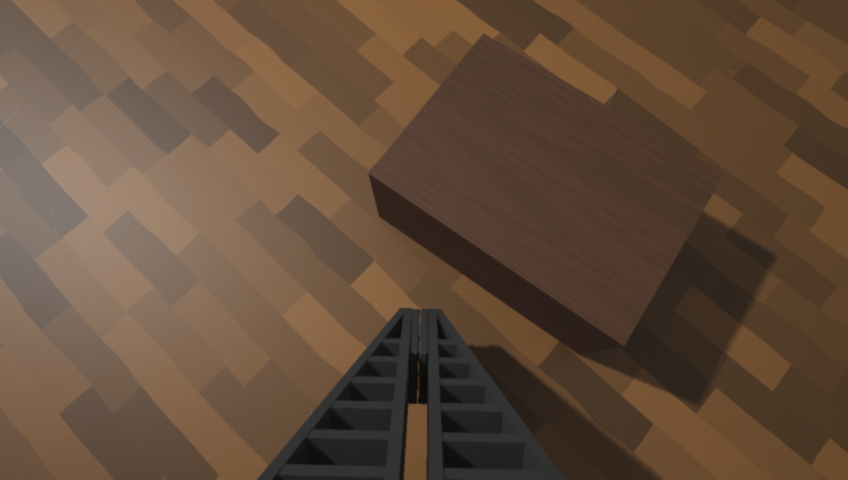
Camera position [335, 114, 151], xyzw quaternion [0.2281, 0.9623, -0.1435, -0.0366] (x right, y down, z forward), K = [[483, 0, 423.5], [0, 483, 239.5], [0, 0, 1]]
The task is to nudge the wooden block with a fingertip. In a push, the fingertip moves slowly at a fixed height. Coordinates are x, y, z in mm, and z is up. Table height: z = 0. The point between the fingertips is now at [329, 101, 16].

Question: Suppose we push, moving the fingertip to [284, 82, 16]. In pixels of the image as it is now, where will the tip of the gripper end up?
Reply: [524, 206]

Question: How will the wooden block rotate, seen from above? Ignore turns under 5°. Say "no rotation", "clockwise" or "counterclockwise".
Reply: no rotation
